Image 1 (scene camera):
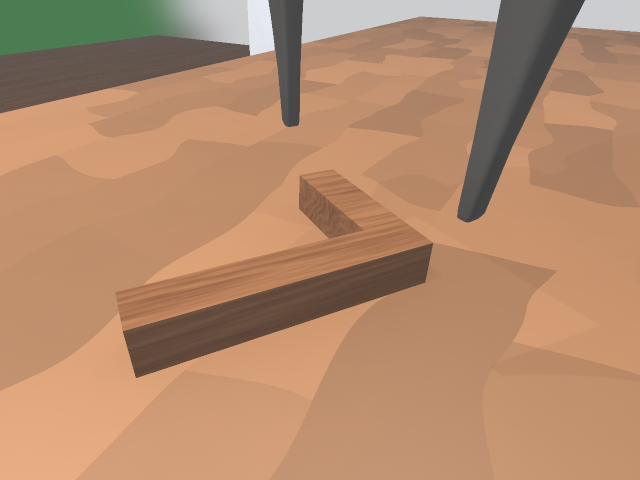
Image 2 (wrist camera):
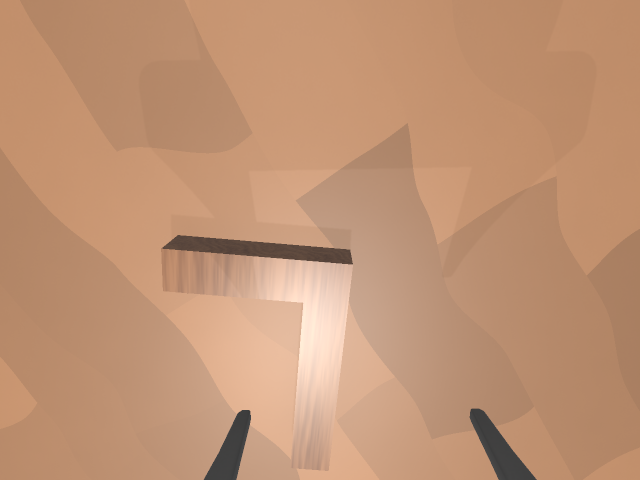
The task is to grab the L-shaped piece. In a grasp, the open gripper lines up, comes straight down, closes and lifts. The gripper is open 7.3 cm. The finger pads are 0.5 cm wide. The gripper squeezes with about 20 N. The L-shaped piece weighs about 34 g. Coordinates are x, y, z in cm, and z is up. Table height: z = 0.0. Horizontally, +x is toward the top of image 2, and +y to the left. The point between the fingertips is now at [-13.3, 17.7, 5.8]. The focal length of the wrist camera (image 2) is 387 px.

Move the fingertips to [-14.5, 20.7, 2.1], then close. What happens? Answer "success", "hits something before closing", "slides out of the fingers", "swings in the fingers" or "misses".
misses

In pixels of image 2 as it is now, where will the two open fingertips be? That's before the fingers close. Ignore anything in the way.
[199, 376] and [367, 375]

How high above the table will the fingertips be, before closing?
2.1 cm
